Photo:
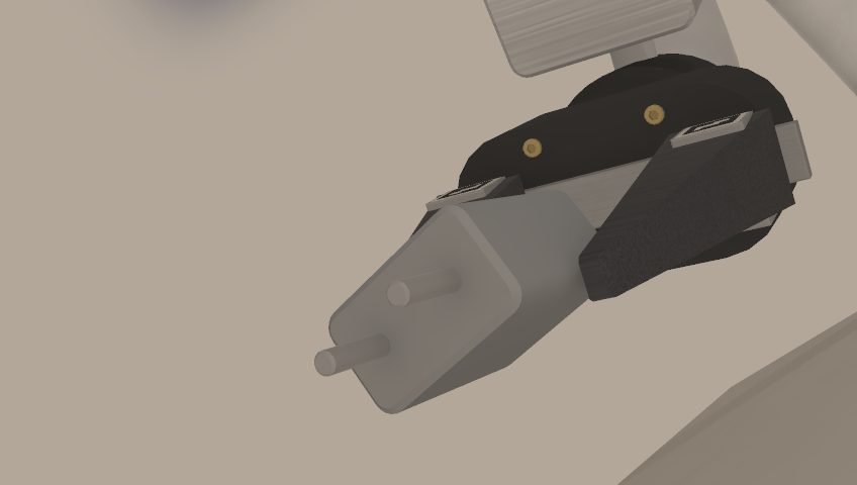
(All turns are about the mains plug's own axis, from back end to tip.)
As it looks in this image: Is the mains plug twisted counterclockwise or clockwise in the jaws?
counterclockwise
